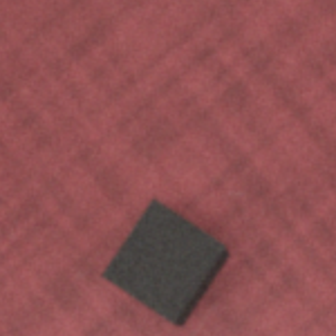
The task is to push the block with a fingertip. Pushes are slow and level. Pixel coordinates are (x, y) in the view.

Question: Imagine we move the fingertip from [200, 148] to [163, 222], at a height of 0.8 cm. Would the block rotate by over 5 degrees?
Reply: Yes
